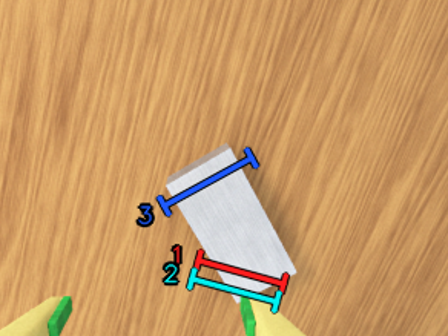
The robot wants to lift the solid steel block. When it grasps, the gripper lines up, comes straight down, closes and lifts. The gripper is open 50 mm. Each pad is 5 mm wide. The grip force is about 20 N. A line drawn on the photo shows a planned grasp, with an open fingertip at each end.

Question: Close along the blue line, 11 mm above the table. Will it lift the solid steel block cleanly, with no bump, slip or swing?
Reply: Yes
